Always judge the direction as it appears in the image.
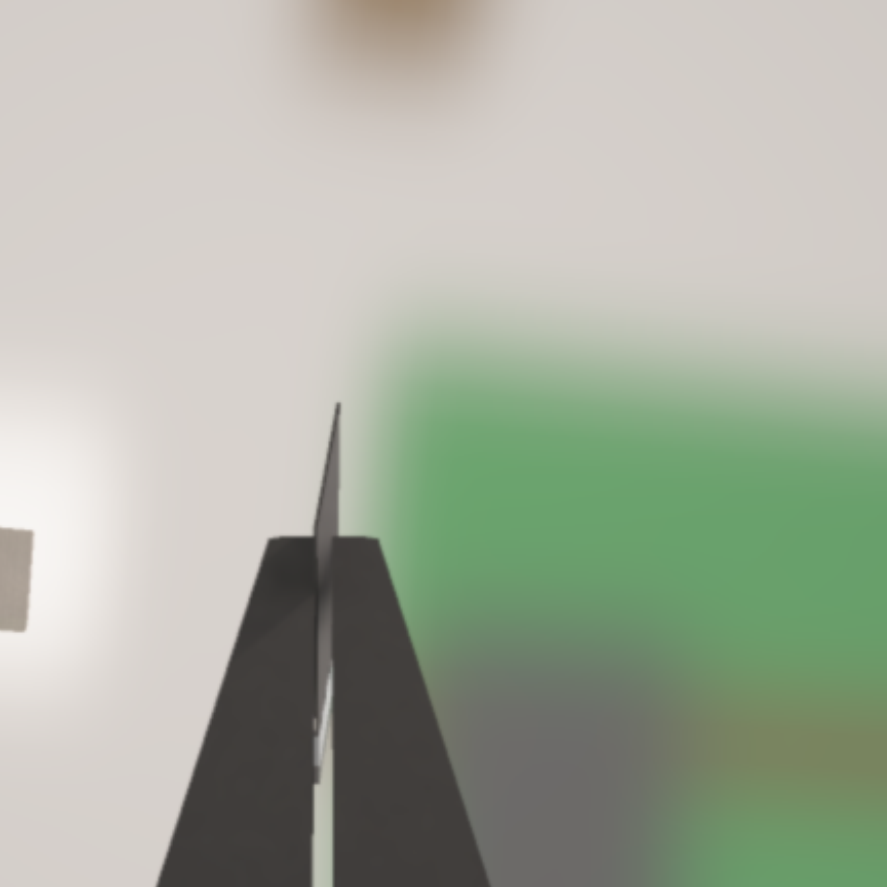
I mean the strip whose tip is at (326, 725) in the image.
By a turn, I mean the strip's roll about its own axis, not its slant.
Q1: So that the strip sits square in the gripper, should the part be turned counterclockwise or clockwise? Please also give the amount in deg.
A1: counterclockwise, 8.0°

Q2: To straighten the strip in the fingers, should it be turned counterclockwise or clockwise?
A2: counterclockwise
